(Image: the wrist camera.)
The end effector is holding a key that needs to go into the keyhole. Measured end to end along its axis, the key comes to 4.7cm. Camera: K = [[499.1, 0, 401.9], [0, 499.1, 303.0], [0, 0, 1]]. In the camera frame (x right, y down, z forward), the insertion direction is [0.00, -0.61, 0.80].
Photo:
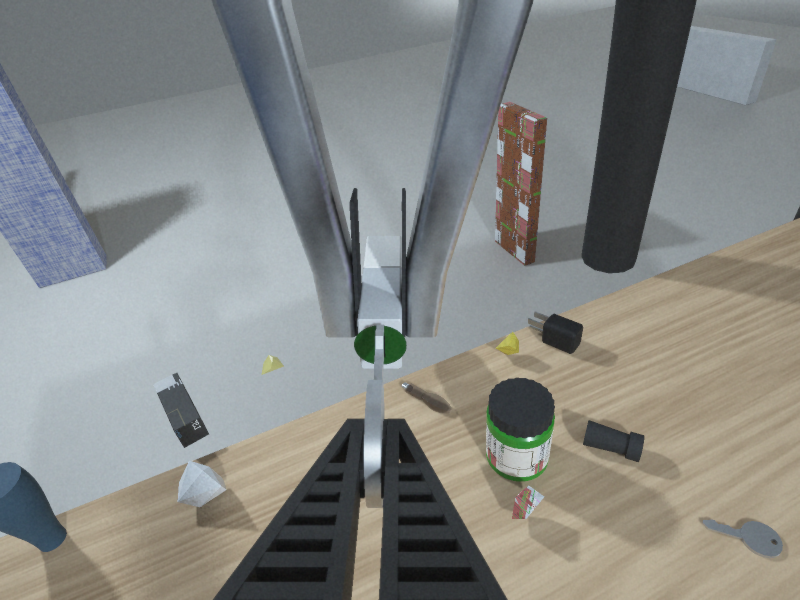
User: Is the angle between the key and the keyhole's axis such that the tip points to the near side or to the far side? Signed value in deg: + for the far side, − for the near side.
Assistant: 1
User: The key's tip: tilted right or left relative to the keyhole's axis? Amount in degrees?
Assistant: 0°
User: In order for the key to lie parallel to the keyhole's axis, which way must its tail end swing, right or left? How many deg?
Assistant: 0°
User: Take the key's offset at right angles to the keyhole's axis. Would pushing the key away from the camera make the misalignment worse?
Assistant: No
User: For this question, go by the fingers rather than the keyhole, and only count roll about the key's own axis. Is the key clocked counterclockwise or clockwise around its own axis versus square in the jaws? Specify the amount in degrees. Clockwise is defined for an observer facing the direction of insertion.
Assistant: 0°
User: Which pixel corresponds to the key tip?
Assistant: (380, 328)
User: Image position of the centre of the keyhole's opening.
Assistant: (380, 345)
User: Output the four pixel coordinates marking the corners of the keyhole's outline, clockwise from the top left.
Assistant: (375, 333), (384, 333), (385, 357), (376, 357)
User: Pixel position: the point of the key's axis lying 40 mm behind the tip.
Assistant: (374, 464)
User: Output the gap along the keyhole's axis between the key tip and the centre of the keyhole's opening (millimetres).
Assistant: 2.4 mm
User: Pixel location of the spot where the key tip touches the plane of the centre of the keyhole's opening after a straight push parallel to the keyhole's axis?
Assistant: (380, 322)
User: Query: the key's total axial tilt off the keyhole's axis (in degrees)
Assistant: 1°
